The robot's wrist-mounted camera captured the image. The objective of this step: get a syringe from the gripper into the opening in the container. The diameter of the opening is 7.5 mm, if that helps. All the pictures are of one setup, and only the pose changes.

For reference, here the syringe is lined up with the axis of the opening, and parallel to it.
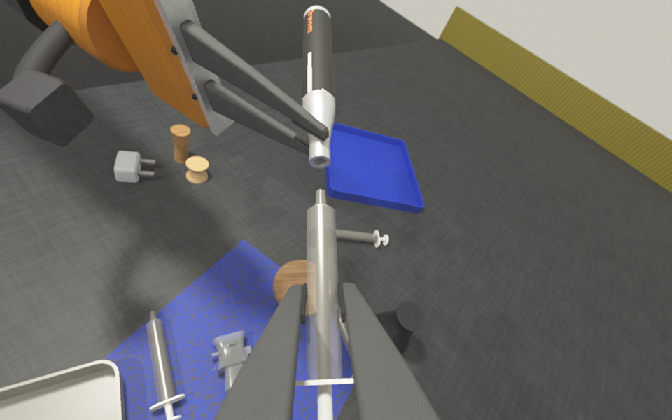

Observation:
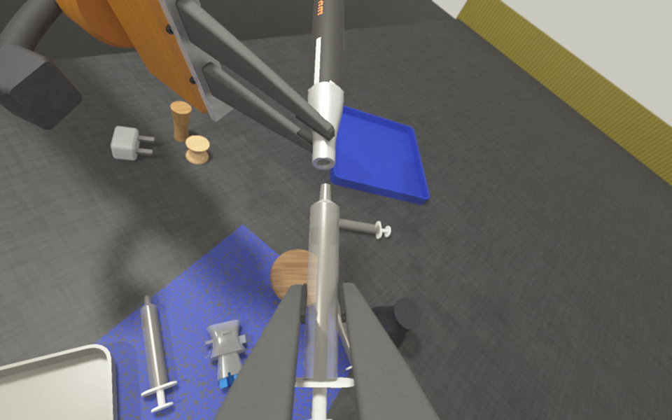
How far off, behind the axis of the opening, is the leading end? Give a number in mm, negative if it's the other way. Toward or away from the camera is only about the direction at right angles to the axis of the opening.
3
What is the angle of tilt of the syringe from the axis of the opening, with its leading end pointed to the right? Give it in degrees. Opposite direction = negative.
0
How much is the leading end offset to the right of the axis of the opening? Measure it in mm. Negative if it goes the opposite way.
1

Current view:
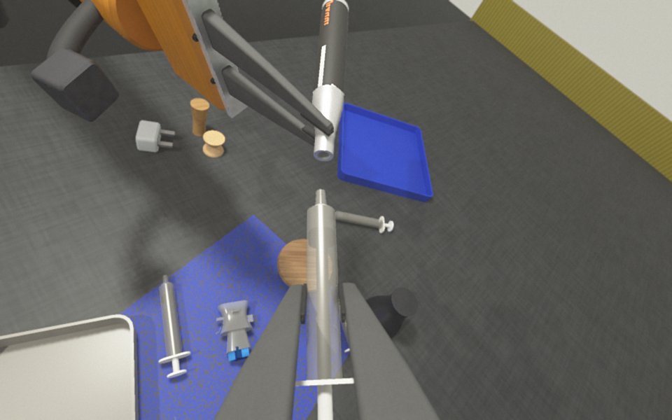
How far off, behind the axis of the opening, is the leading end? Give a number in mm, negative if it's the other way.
-10
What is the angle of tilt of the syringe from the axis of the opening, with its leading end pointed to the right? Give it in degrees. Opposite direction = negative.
-5
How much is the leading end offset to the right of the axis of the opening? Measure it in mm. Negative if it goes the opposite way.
0

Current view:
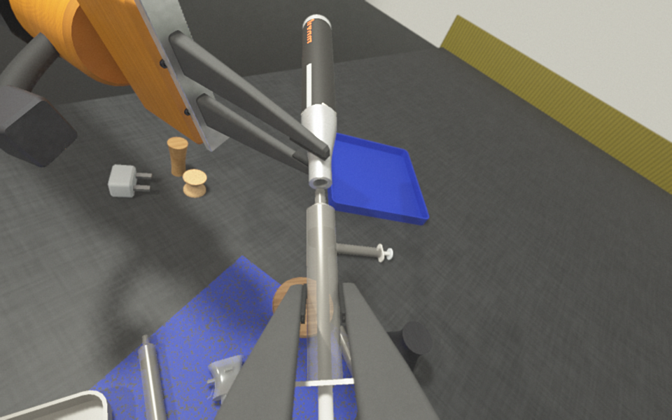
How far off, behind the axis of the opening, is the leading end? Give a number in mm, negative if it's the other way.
6
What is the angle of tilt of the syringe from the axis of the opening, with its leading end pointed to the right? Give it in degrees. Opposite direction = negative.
0
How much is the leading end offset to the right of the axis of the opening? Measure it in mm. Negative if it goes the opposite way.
0

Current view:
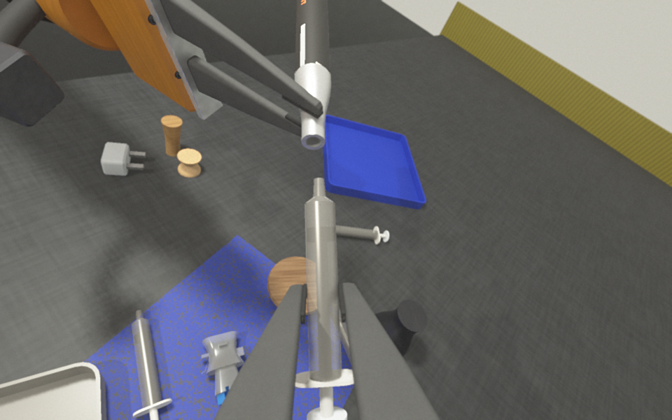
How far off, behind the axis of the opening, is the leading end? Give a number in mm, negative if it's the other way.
3
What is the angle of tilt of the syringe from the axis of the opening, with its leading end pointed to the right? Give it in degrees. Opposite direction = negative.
-1
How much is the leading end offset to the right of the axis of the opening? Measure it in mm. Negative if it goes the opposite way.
2

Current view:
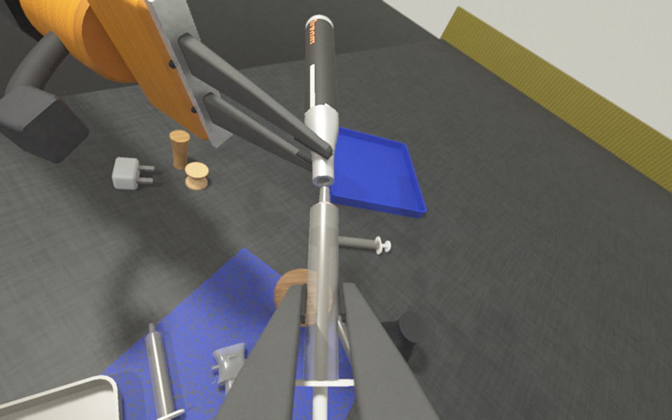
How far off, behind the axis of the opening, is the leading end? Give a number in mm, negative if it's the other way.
-3
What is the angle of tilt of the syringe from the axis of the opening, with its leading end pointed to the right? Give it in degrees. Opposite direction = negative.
3
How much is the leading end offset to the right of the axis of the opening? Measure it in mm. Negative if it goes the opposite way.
1

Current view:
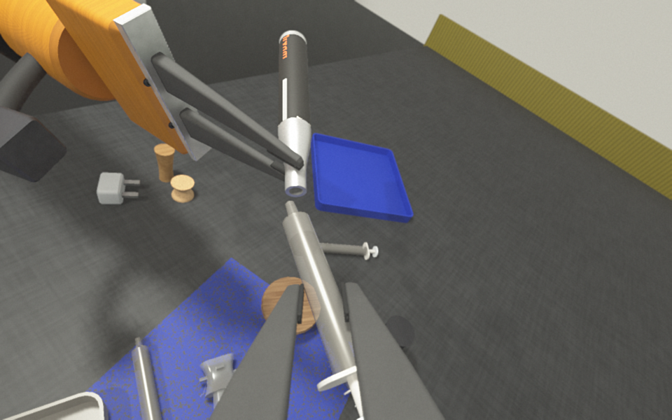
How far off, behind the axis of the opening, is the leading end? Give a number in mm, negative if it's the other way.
0
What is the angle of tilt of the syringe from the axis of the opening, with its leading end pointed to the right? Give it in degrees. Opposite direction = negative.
-15
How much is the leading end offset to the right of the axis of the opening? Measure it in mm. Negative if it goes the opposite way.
-3

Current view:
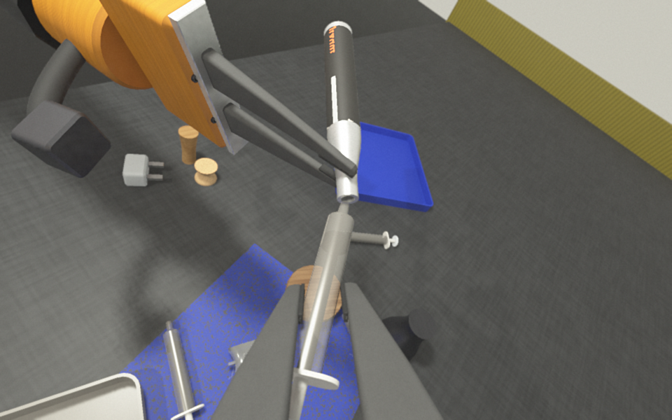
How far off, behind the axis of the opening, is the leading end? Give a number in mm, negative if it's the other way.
3
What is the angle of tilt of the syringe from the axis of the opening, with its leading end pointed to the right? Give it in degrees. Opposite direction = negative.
13
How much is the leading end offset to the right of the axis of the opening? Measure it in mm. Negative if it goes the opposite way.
-2
